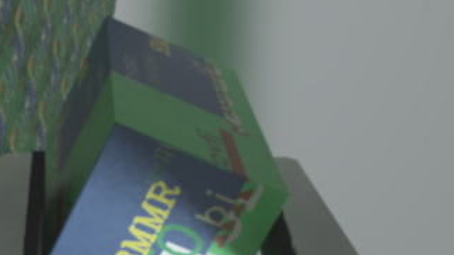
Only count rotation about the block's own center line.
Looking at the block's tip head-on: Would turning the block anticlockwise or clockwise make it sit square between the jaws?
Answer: clockwise
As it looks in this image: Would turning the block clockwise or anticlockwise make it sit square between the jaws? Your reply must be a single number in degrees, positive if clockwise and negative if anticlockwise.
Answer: -24
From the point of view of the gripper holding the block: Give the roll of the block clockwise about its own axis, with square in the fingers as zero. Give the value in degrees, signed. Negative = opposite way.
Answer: 24
